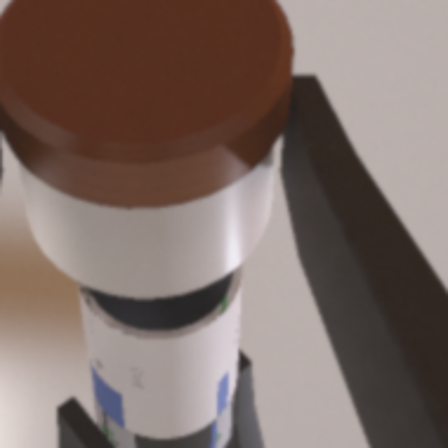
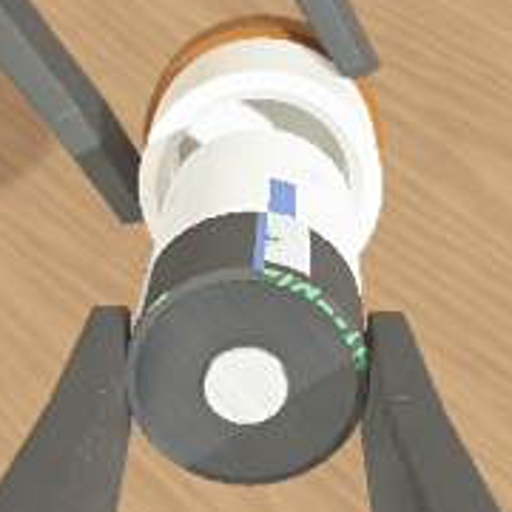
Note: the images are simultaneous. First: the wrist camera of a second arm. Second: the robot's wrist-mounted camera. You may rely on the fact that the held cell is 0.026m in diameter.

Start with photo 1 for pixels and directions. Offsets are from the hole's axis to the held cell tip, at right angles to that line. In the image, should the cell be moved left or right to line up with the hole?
Left
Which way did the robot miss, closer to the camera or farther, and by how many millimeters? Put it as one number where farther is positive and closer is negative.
-1.4 mm
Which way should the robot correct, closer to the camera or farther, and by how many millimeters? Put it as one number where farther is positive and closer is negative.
+1.4 mm
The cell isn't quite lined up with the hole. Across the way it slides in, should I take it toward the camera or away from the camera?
away
